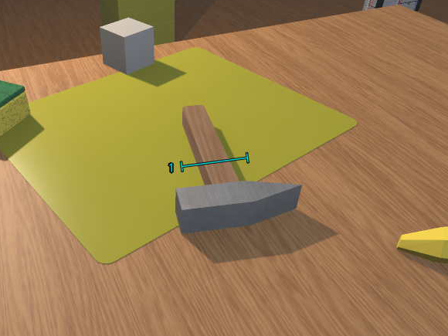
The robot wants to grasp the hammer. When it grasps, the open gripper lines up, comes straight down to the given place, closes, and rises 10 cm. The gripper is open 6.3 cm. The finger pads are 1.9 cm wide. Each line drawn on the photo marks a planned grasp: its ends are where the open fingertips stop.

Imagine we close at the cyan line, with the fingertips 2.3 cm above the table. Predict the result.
The fingers miss it, and close on air.
